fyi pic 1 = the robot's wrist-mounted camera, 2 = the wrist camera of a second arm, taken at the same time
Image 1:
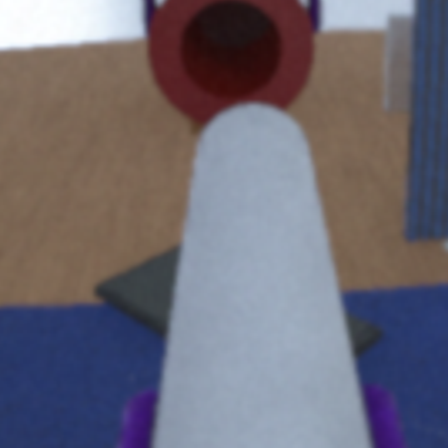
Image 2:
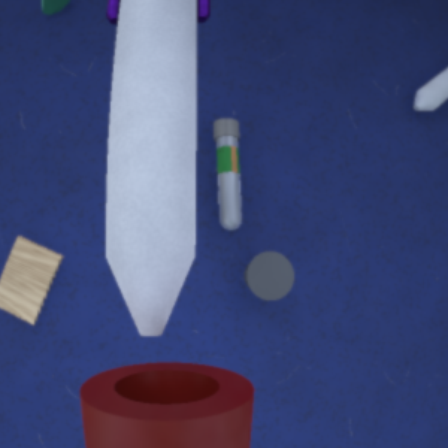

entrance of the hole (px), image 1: (230, 49)
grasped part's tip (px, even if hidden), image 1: (252, 126)
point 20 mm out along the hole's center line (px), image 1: (228, 75)
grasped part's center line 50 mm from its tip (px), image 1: (255, 242)
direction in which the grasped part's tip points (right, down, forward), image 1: [-0.04, -0.36, 0.93]
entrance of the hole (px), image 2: (166, 384)
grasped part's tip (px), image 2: (151, 334)
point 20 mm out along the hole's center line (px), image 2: (166, 281)
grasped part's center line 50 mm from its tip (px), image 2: (152, 122)
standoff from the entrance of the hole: 7.6 mm
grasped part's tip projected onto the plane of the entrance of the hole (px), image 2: (151, 365)
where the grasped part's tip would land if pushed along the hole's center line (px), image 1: (251, 114)
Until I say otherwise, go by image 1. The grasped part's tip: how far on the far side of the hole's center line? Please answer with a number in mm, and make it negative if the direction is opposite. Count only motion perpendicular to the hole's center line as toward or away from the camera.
13.5
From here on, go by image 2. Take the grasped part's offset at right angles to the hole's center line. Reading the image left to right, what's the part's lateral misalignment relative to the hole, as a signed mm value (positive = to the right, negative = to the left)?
-3.2 mm
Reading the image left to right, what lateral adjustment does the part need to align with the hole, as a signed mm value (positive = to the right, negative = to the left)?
+3.2 mm
